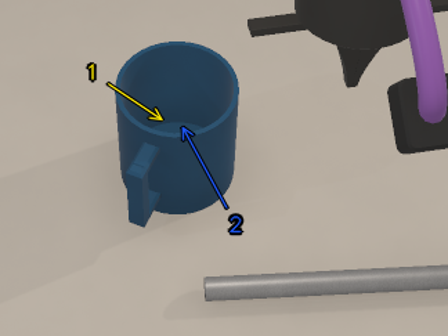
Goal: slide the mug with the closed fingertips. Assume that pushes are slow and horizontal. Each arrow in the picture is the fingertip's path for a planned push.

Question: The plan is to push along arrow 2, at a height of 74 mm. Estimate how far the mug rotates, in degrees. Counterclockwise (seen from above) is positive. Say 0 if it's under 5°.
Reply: 0
